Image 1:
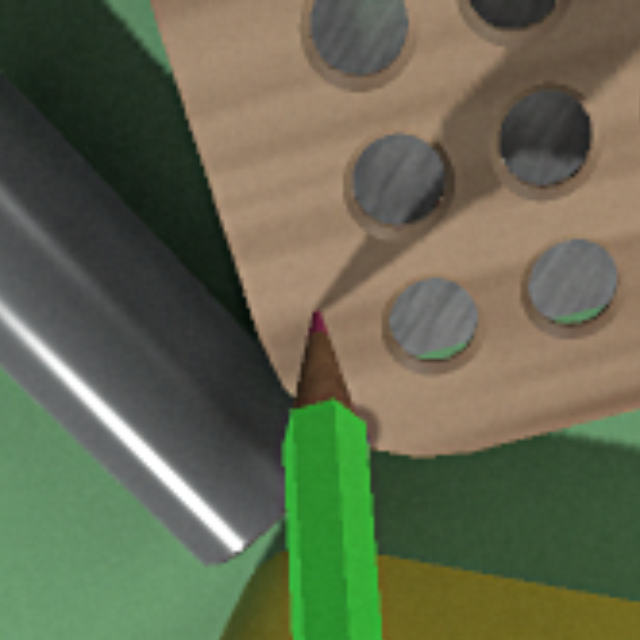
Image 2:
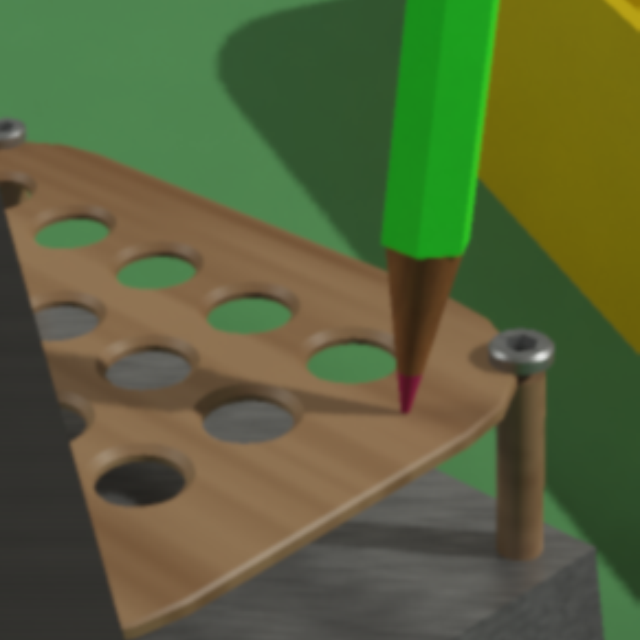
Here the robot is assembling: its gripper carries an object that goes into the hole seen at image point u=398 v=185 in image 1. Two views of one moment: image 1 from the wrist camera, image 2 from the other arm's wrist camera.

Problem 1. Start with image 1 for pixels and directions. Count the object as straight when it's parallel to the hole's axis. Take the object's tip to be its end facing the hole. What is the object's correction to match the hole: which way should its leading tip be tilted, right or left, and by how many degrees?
Right, 2 degrees

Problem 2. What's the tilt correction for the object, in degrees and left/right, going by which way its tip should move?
2° right

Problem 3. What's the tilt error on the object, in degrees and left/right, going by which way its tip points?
2° left

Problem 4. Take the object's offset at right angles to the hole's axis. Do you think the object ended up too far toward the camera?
No

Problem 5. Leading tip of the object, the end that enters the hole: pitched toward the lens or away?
Toward the lens

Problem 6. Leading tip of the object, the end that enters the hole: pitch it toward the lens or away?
Away

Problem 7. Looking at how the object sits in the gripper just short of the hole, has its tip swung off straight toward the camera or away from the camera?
Its tip has swung 9° toward the camera.

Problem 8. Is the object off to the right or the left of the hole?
It's off to the left.
